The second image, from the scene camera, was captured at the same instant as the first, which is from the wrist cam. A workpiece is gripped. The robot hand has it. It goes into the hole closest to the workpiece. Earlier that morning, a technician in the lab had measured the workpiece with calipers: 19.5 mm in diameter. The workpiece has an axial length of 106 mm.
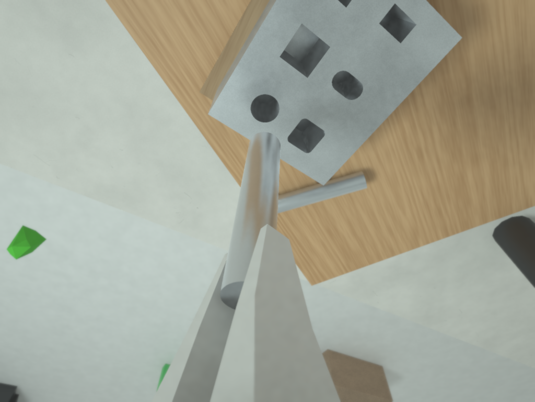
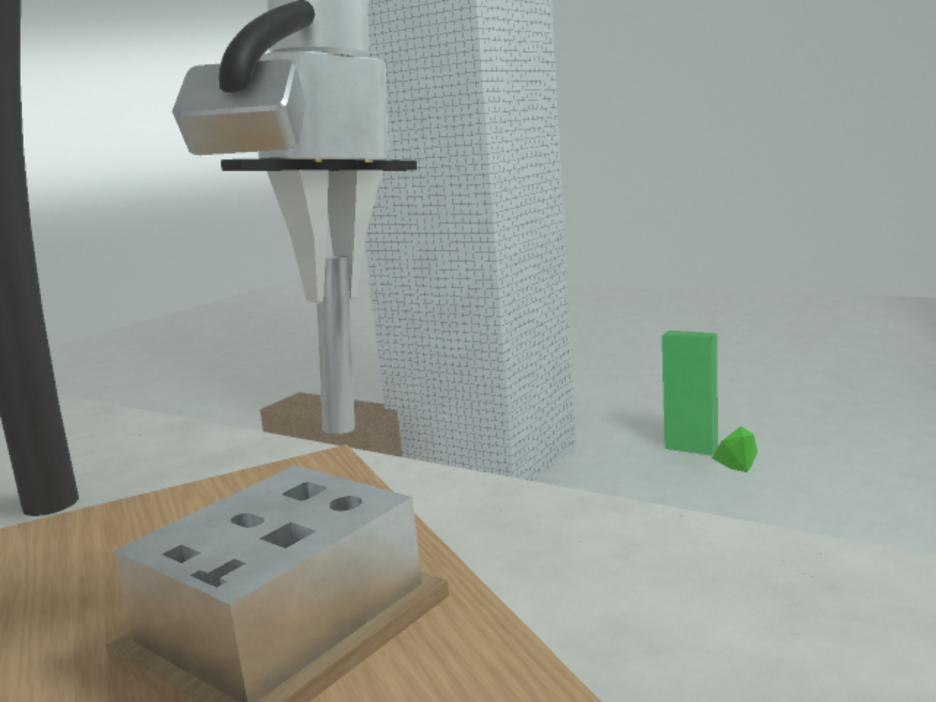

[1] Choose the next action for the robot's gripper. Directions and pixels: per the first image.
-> Tilt the workpiece's tail end 4° right and 4° toward the camera, pivoting on its tip. Shift the workpiece 0.6 mm right and 6.6 mm toward the camera. Then slide it straight in.
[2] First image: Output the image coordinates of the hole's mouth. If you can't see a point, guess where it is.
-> (265, 108)
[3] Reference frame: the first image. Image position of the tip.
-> (264, 146)
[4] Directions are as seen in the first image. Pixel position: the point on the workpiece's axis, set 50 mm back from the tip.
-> (258, 198)
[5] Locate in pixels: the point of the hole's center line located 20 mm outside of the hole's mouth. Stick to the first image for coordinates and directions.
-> (265, 119)
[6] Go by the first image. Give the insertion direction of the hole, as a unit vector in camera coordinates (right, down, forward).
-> [-0.02, -0.59, 0.81]
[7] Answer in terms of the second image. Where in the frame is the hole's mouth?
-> (345, 503)
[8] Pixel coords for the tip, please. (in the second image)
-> (338, 429)
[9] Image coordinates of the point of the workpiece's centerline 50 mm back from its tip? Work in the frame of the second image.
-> (335, 349)
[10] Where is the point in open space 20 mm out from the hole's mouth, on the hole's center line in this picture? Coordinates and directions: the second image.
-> (341, 473)
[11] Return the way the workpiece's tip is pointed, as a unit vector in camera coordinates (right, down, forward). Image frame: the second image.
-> [0.01, 0.98, 0.20]
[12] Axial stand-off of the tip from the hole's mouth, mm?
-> 46.8 mm
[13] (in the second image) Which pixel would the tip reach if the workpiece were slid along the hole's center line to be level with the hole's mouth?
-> (348, 498)
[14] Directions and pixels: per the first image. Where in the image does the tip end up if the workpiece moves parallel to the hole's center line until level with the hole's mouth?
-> (264, 117)
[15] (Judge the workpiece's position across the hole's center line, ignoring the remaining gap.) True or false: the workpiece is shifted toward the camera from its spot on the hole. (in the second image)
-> False
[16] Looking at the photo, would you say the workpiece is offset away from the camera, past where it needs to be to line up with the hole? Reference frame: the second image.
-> Yes
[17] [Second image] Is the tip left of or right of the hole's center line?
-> Right
